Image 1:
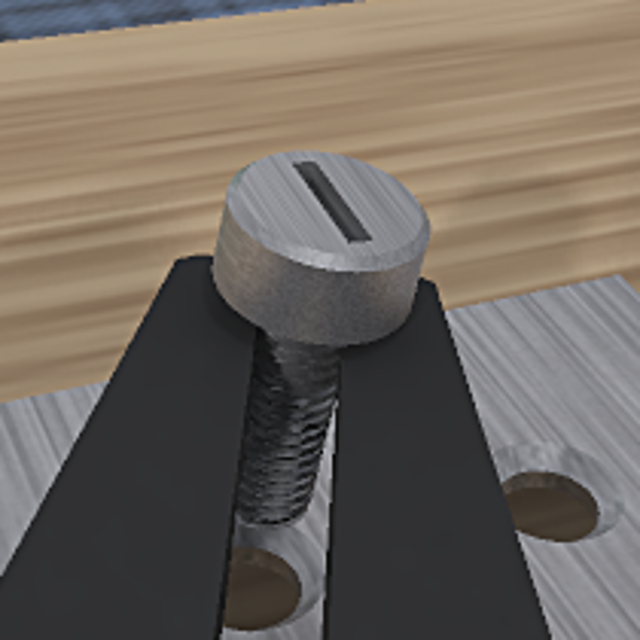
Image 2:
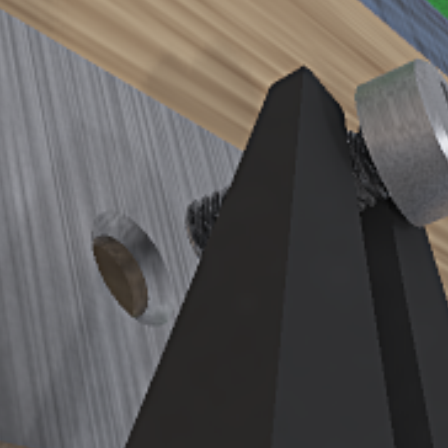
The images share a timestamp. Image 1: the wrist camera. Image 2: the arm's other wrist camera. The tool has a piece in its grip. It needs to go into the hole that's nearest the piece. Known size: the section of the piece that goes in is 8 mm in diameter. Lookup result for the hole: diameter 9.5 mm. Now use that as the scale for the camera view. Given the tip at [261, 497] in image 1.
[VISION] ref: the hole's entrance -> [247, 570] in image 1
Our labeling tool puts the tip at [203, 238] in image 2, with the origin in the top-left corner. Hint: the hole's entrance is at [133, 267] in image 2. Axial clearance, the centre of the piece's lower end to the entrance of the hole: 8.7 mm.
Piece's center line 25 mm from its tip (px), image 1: [321, 243]
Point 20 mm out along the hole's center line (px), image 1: [262, 379]
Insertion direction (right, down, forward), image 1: [-0.09, 0.88, 0.46]
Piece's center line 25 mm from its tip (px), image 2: [422, 141]
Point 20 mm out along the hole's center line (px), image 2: [289, 178]
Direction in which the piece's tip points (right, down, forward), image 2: [-0.88, 0.42, 0.24]
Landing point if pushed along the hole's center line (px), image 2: [137, 276]
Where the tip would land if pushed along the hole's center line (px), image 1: [254, 577]
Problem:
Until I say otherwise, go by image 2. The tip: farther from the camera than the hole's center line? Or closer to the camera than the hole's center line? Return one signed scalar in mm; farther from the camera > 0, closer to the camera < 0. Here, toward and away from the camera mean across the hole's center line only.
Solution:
-0.2
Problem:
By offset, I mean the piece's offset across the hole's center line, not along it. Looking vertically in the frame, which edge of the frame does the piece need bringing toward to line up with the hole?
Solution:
The top edge
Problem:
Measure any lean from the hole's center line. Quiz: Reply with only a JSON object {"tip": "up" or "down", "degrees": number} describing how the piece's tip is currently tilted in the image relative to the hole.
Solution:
{"tip": "up", "degrees": 5}
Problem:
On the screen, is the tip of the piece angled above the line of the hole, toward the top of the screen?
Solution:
Yes
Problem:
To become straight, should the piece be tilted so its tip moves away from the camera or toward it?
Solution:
It should be tilted so its tip moves away from the camera.
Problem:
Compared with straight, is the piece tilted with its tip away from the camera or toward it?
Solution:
It's tilted with its tip toward the camera.
